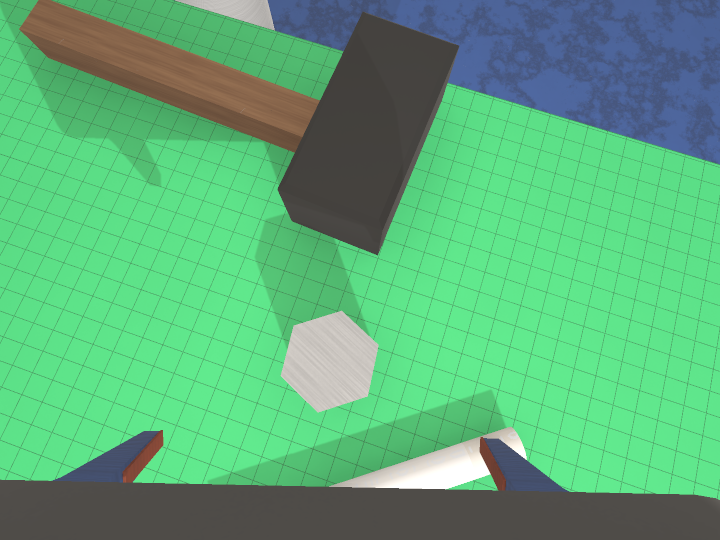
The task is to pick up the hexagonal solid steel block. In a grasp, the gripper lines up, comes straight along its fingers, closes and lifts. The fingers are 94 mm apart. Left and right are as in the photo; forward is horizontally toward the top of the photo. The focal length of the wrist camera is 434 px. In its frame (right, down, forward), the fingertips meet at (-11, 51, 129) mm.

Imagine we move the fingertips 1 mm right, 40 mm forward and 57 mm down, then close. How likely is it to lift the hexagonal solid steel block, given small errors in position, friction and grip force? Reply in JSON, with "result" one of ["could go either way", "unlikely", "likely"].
{"result": "could go either way"}
